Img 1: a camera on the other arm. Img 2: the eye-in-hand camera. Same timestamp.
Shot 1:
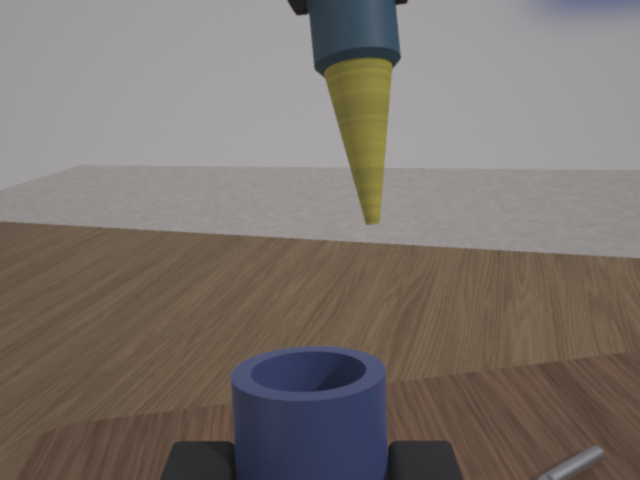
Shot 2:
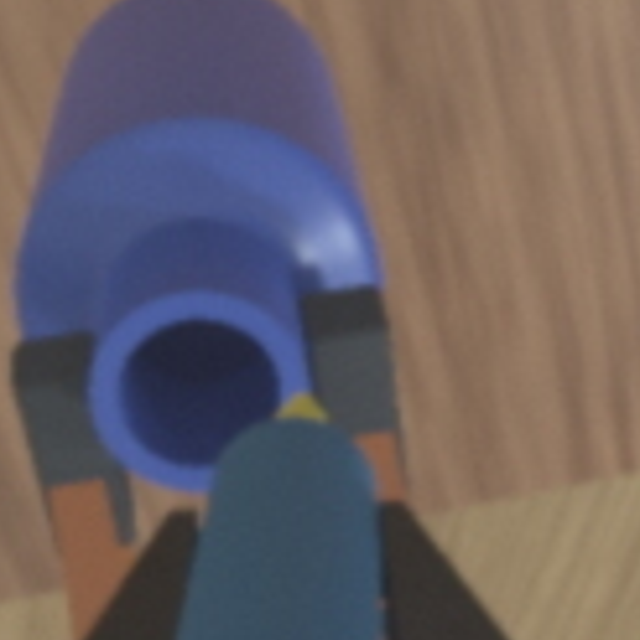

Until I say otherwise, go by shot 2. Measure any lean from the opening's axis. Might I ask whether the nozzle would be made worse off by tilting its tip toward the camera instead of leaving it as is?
No
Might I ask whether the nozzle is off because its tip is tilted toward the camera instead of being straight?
No
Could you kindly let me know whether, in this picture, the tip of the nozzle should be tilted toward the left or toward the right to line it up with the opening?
The tip should be tilted toward the left.
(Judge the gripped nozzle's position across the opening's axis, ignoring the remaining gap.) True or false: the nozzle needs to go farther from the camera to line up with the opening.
True
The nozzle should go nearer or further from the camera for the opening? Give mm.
Further, 7 mm.
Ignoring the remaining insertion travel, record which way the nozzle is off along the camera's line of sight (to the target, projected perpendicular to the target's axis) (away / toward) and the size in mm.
Toward, 7 mm
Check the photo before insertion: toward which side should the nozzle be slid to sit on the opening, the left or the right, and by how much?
The left, 9 mm
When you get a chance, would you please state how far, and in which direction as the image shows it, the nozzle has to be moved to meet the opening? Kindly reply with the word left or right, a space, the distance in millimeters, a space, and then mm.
left 9 mm
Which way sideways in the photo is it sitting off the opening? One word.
right
